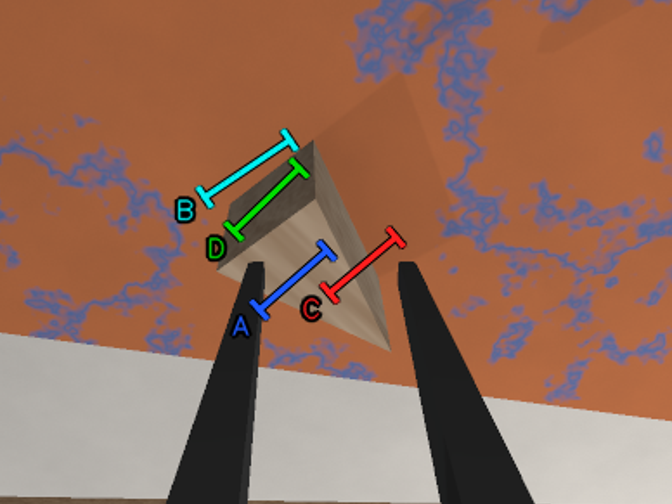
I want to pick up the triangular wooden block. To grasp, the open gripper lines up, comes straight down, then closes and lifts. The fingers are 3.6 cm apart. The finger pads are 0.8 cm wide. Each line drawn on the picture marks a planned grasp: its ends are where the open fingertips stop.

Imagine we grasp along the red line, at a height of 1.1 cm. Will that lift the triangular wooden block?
Yes
